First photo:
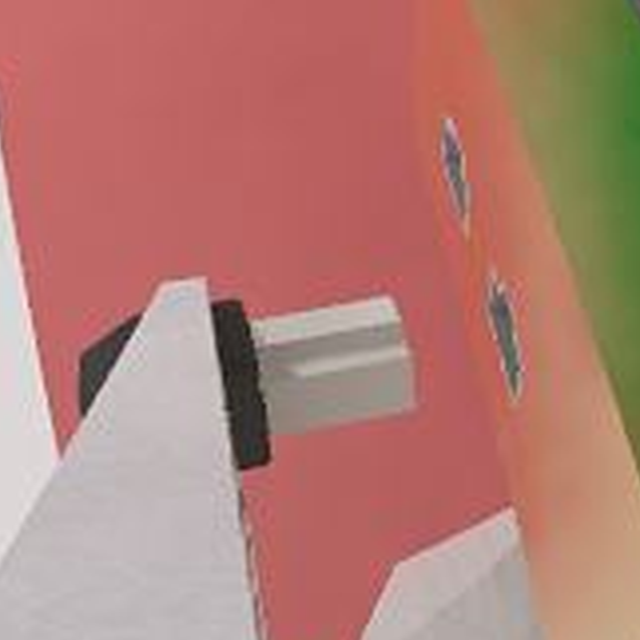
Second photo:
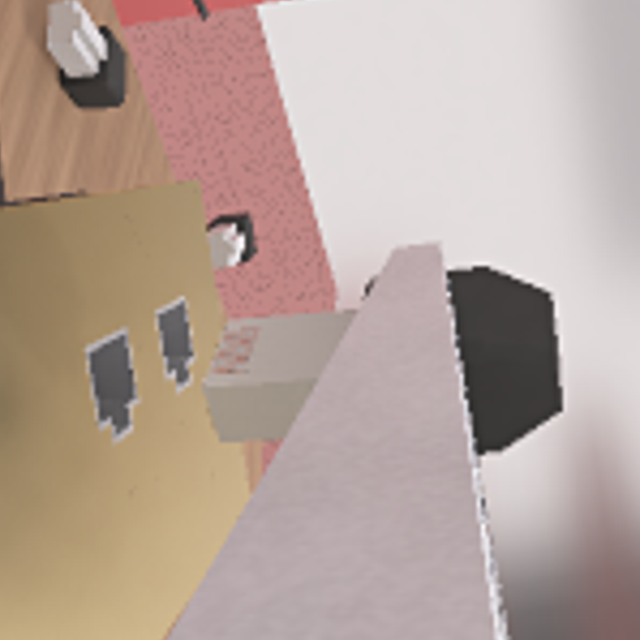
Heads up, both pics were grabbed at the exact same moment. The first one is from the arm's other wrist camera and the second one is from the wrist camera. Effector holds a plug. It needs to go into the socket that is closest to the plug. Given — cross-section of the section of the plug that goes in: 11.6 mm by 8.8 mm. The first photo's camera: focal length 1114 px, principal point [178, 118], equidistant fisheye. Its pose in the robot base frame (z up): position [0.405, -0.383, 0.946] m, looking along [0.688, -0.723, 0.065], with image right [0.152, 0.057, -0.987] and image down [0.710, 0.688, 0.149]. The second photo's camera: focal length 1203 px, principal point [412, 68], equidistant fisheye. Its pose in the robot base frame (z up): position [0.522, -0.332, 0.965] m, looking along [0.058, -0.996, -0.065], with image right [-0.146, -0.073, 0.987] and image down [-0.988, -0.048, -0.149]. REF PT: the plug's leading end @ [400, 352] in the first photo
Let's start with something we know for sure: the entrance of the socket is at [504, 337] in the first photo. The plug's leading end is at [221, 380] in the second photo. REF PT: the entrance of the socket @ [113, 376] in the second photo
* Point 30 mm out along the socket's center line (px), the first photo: [221, 381]
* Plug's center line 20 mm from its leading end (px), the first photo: [208, 387]
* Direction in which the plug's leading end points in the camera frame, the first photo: [0.99, -0.17, 0.00]
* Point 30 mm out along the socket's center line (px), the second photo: [408, 343]
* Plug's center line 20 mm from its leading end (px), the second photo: [423, 364]
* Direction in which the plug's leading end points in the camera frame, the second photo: [-0.98, 0.12, 0.13]
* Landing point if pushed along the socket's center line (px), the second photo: [113, 390]
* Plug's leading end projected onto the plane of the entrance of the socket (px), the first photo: [506, 334]
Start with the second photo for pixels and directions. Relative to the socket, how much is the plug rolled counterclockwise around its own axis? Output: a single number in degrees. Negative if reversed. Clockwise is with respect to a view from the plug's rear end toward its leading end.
23
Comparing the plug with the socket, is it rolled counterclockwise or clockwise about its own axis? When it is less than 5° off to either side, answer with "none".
Counterclockwise
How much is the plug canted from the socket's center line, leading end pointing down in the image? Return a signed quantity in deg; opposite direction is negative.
-2
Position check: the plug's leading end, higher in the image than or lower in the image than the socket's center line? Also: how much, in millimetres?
Lower, 1.4 mm
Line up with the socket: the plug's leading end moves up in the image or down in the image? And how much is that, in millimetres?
Up, 1.4 mm
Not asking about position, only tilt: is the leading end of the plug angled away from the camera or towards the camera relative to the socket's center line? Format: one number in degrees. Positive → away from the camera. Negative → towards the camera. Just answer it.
3
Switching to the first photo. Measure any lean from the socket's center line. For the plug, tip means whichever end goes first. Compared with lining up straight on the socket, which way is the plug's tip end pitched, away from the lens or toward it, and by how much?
Away from the lens, 3°
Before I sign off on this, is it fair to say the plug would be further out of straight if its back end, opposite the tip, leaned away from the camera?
No
